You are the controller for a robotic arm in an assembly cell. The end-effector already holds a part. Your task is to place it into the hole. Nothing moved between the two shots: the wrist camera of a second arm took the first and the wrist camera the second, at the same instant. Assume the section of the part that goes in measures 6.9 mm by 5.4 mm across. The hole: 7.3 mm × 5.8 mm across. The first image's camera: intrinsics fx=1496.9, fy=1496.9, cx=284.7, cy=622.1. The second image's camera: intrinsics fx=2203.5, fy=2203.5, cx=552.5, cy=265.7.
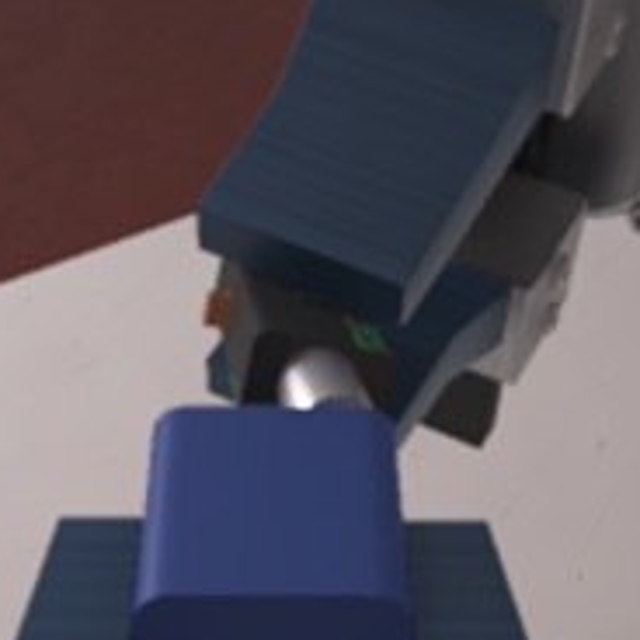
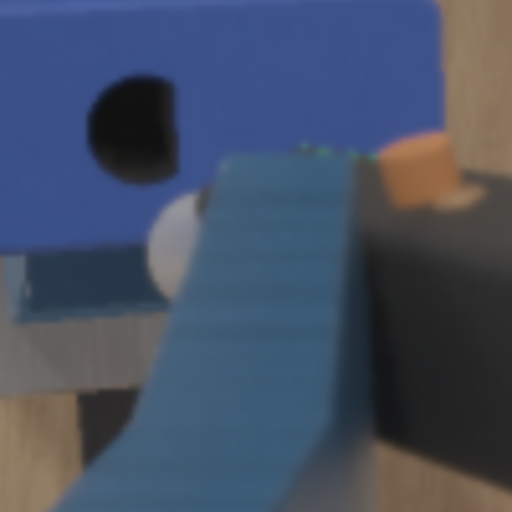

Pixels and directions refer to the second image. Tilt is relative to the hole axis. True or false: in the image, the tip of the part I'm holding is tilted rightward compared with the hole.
False
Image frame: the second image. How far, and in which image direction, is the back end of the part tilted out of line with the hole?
17° to the right
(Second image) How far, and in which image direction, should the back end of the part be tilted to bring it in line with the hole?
17° to the left
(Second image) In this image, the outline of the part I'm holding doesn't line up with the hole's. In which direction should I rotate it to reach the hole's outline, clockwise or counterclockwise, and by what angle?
Clockwise, 13°.
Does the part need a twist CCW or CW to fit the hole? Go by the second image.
It needs a 13° twist CW.
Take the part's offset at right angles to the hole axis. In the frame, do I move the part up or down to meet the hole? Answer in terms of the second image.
up
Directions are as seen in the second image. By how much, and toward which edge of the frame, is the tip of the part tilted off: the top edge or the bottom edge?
6° toward the bottom edge
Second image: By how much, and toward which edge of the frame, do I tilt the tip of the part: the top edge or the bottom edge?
6° toward the top edge
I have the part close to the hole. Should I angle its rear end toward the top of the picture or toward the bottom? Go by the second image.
Bottom
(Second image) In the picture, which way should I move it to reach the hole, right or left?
left
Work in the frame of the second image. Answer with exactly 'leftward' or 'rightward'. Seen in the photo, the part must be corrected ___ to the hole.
leftward
